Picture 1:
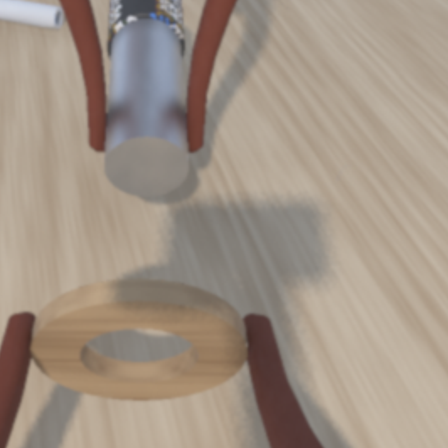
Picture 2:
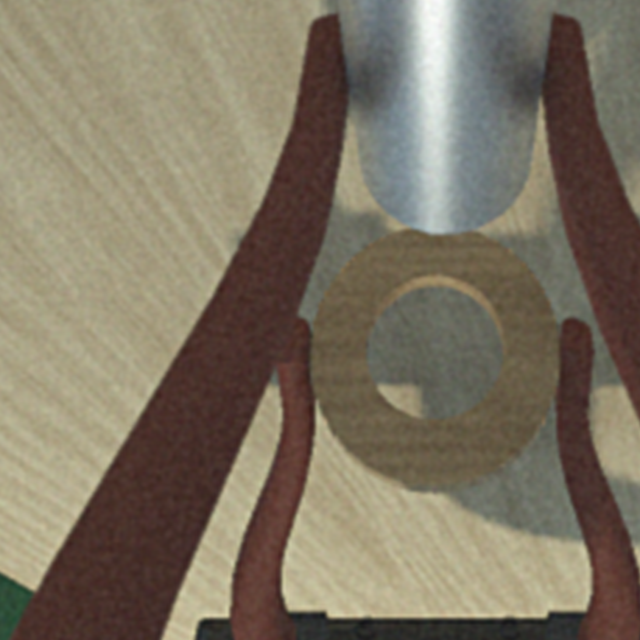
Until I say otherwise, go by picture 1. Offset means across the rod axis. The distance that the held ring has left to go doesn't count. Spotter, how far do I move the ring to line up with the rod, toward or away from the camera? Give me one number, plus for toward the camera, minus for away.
-7 mm
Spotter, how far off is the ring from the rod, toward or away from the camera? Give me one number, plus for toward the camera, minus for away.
+7 mm
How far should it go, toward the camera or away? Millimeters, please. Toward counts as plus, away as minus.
-7 mm
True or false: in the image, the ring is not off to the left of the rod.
False
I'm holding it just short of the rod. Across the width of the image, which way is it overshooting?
To the left.
